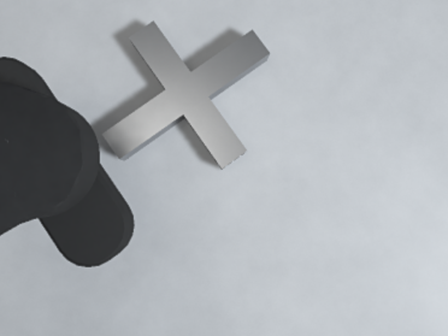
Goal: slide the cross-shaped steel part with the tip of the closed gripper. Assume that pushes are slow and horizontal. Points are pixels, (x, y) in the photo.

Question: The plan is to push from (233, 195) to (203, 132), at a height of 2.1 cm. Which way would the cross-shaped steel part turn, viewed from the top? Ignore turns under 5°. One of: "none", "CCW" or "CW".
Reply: none
